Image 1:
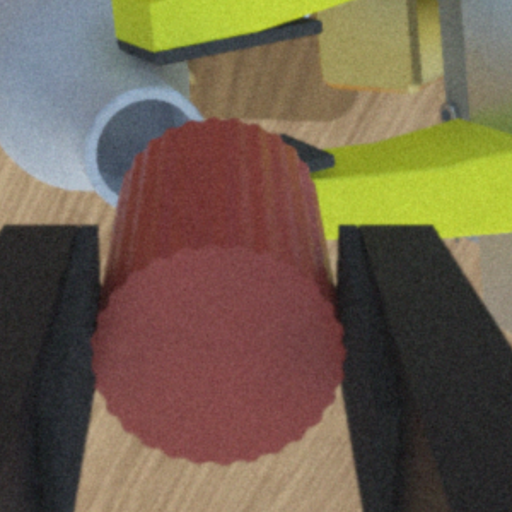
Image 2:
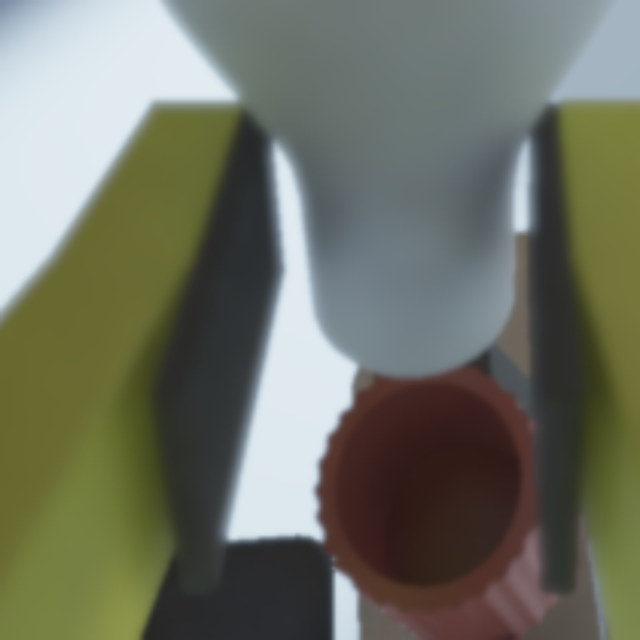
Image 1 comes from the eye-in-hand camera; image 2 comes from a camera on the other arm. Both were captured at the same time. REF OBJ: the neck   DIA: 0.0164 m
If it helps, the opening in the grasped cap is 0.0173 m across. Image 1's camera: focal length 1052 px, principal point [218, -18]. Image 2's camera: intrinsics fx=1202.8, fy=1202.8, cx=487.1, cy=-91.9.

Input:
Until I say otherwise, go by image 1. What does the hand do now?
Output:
Swing the grasped cap's tail end 17.1 degrees right and 10.5 degrees up in the image, pivoting on its leading end. Shift the grasped cap 2 mm left. Then guide it straight on.

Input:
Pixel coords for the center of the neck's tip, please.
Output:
[148, 151]

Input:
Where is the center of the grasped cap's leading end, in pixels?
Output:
[218, 209]

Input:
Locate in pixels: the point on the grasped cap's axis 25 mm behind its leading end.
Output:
[218, 356]

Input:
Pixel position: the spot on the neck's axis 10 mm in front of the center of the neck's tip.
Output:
[168, 173]

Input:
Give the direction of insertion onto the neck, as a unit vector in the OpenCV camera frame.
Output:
[-0.30, -0.10, 0.95]

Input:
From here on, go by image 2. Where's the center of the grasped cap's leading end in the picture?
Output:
[427, 479]

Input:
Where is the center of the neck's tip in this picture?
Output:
[412, 291]

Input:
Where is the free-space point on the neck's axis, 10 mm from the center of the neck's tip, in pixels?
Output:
[416, 368]

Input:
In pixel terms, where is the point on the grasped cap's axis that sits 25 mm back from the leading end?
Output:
[471, 537]

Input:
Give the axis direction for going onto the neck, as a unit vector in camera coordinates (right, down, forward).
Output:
[0.00, -0.84, -0.55]

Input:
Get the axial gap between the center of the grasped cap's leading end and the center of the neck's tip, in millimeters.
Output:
23 mm

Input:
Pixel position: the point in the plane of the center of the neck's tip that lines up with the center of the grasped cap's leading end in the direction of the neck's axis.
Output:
[419, 310]

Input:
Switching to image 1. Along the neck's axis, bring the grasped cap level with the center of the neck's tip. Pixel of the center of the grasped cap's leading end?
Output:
[163, 153]
